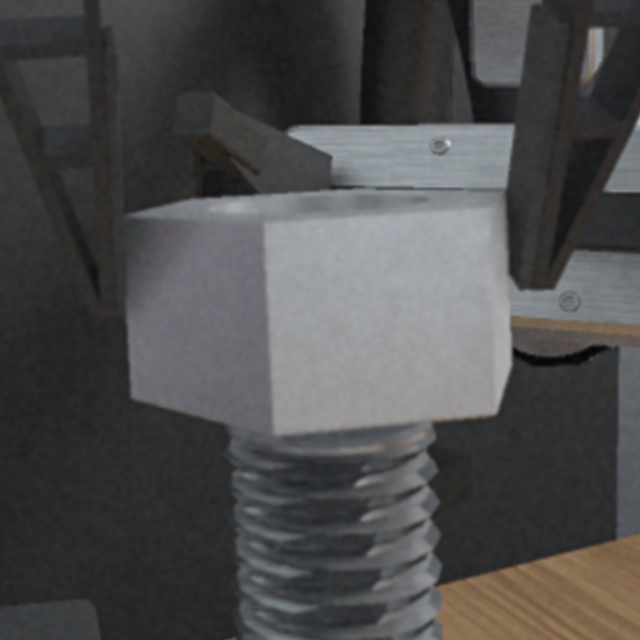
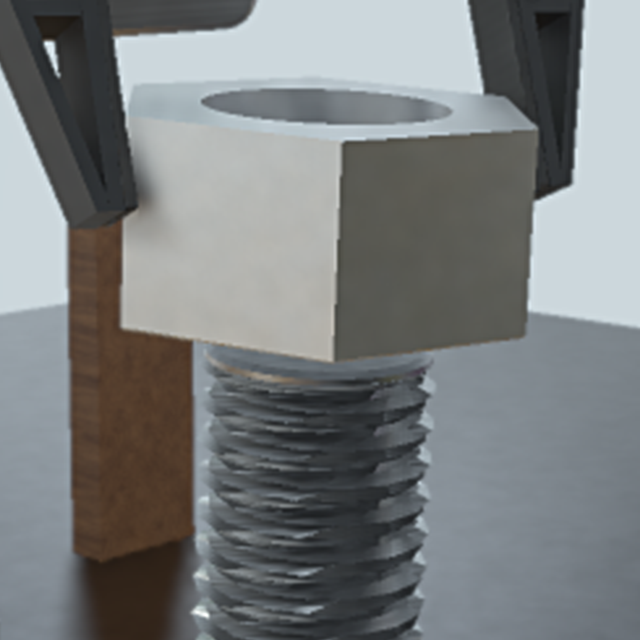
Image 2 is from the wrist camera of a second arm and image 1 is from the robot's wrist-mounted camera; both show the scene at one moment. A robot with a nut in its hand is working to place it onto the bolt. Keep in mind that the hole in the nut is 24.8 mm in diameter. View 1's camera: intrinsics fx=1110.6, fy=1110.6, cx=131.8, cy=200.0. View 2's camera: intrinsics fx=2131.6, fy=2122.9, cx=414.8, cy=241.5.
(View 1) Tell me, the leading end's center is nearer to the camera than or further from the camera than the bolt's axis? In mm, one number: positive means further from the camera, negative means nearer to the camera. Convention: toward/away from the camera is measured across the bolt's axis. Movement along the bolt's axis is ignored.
-0.3
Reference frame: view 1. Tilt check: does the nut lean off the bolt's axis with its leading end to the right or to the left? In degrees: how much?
0 degrees
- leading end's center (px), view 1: [325, 382]
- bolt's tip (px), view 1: [326, 413]
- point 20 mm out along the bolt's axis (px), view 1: [318, 238]
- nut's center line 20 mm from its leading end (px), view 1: [317, 206]
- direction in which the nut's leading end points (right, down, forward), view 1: [0.06, 1.00, 0.06]
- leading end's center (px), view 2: [319, 307]
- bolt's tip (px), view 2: [319, 342]
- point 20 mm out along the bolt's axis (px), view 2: [327, 146]
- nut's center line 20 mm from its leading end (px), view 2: [327, 109]
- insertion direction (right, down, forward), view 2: [-0.05, 0.98, 0.20]
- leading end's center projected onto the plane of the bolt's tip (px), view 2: [318, 342]
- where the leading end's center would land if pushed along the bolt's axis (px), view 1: [327, 414]
